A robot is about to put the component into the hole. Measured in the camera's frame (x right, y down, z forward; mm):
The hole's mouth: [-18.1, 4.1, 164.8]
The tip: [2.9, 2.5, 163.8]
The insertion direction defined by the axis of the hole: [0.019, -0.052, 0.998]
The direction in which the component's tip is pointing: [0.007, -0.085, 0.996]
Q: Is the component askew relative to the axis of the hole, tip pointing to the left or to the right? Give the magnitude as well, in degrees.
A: left, 1°

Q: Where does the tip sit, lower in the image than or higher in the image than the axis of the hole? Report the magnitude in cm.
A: higher, 0.16 cm

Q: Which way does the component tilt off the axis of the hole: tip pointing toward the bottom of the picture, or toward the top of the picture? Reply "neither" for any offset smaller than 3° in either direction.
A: neither

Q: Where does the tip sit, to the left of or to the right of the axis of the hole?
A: right
